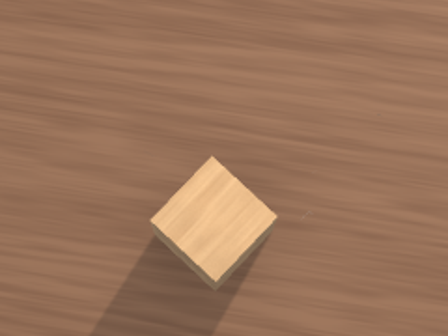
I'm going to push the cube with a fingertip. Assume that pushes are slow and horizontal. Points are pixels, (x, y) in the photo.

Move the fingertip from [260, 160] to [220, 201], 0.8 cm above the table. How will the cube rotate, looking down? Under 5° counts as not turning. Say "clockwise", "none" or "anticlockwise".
anticlockwise
